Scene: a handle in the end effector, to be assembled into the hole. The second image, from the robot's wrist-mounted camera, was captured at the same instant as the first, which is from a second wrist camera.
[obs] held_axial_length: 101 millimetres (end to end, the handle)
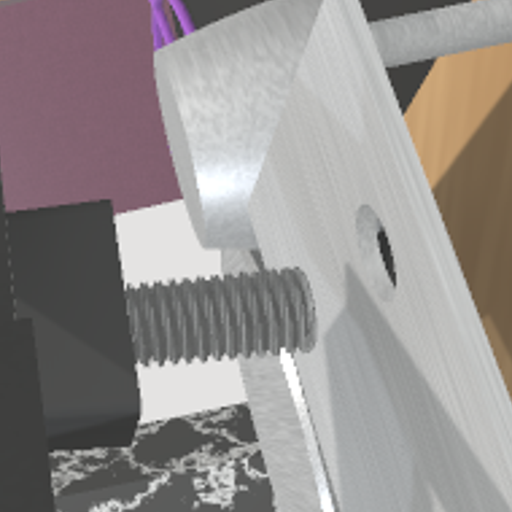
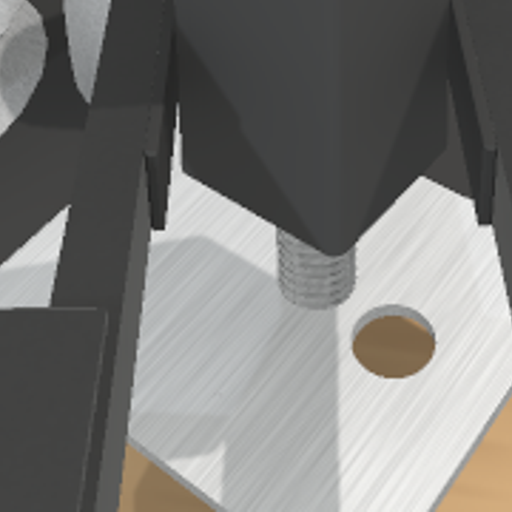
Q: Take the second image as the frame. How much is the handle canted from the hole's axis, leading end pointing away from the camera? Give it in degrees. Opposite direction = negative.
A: -4
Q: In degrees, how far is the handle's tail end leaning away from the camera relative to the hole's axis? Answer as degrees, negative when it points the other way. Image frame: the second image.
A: 4
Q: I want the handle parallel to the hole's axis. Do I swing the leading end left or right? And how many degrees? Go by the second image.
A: right, 4 degrees
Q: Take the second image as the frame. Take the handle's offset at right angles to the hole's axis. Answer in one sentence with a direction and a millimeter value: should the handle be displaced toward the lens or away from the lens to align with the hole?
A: It should be displaced 4.6 mm toward the lens.
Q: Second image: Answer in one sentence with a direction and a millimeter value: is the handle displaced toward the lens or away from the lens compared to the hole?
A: It is displaced 4.6 mm away from the lens.
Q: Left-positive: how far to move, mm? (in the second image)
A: -8.8 mm
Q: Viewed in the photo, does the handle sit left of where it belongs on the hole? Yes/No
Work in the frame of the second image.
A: Yes
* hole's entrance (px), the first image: (375, 253)
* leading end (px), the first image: (305, 309)
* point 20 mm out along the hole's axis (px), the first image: (188, 290)
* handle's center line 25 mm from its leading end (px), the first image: (82, 330)
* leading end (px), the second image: (316, 281)
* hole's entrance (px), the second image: (393, 340)
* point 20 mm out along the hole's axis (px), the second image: (385, 230)
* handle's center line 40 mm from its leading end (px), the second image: (313, 20)
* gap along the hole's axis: 0.64 cm
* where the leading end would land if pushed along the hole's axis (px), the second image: (320, 314)
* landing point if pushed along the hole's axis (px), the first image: (361, 297)
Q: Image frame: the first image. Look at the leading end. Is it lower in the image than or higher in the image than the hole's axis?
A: lower
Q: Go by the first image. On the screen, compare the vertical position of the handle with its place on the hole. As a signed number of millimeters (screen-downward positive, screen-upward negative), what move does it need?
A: -4.4 mm
